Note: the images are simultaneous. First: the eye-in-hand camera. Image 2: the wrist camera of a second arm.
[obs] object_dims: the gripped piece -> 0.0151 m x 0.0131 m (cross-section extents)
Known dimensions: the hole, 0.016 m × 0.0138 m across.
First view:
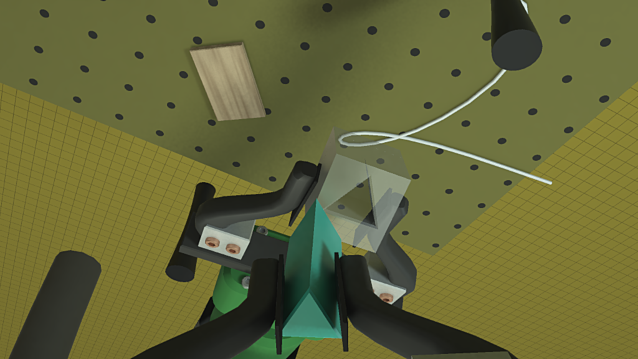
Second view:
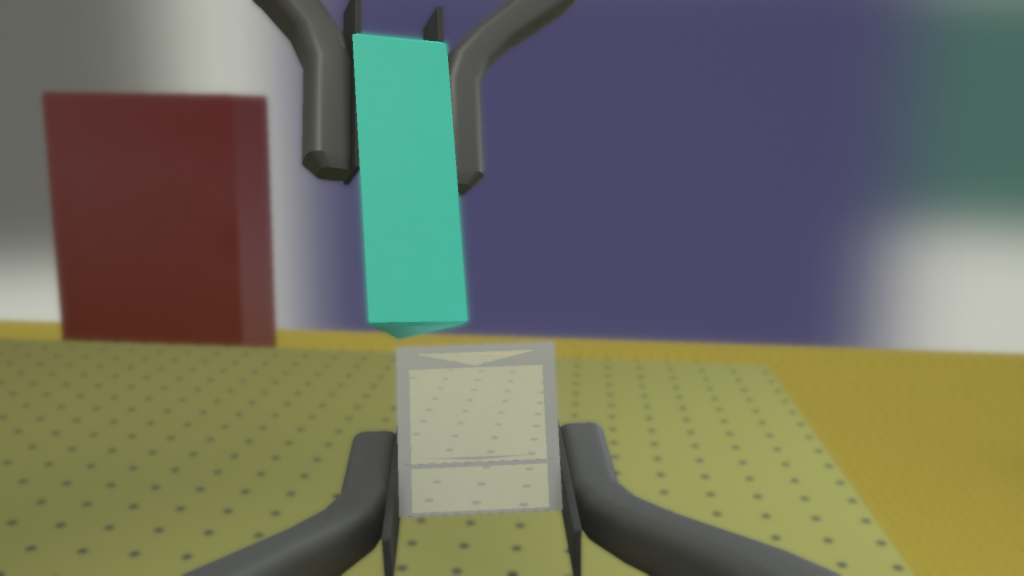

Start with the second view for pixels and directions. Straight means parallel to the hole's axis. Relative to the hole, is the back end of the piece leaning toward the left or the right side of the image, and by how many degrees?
Toward the left side, 2 degrees
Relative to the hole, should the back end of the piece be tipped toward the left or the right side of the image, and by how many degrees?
Toward the right side, 2 degrees
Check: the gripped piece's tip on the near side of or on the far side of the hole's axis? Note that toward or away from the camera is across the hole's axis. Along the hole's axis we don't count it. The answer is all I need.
near side
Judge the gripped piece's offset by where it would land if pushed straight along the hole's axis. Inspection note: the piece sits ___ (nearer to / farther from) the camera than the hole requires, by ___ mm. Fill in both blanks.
Nearer to, 8 mm
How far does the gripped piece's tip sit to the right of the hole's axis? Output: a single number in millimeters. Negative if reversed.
-10
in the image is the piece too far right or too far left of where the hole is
too far left
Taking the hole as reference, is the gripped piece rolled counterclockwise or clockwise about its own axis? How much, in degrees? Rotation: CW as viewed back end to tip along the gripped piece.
20 degrees counterclockwise
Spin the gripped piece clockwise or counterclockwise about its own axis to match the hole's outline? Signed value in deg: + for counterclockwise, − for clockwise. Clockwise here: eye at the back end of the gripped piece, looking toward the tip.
-20
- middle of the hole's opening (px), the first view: (356, 205)
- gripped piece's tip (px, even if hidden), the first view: (315, 224)
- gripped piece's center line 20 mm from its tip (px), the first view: (313, 260)
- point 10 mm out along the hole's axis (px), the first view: (359, 221)
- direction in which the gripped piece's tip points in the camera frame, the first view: [0.04, -0.40, 0.91]
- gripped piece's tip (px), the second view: (411, 330)
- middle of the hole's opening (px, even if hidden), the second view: (475, 356)
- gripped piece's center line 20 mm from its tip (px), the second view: (403, 203)
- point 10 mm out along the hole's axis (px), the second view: (473, 295)
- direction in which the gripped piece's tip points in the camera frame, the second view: [0.08, 0.98, -0.20]
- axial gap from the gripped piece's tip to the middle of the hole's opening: 3 mm
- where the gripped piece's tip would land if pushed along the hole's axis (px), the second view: (411, 351)
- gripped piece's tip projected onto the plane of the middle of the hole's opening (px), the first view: (315, 219)
